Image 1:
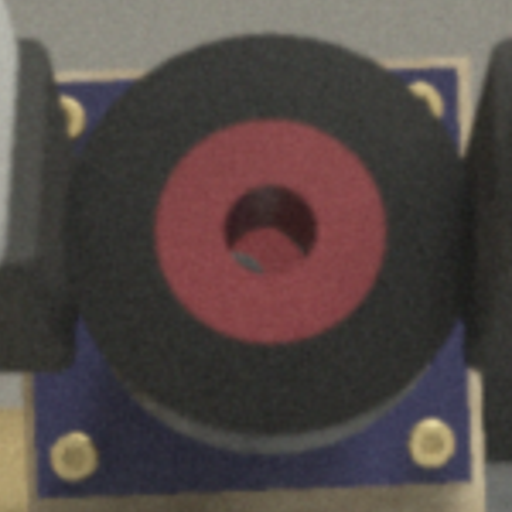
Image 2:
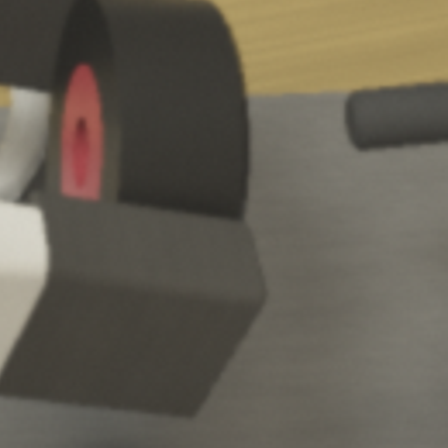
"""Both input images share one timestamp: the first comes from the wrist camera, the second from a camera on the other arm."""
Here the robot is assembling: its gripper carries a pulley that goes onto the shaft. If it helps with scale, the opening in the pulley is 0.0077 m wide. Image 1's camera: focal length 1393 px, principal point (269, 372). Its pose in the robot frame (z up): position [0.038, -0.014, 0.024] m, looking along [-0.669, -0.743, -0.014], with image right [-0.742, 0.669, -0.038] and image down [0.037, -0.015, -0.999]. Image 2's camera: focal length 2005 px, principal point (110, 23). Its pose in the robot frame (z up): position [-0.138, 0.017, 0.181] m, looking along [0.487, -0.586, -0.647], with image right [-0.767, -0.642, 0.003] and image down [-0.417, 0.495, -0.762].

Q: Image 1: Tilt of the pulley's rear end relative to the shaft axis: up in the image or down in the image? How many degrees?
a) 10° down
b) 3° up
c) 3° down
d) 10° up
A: d
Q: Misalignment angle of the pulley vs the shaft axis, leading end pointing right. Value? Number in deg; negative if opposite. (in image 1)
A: -1
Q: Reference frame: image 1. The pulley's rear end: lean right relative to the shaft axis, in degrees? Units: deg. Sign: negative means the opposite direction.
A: 1
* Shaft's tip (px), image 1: (233, 285)
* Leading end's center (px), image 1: (268, 269)
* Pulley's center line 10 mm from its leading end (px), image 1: (270, 240)
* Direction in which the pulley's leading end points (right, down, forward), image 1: [-0.01, 0.17, 0.99]
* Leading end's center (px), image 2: (203, 155)
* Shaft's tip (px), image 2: (350, 121)
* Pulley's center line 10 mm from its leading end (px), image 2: (112, 153)
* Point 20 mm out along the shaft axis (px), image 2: (169, 138)
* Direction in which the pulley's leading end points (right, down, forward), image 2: [0.97, 0.04, 0.24]
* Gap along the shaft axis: 1.69 cm
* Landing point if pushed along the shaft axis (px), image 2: (358, 140)
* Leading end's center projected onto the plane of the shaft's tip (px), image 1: (268, 279)
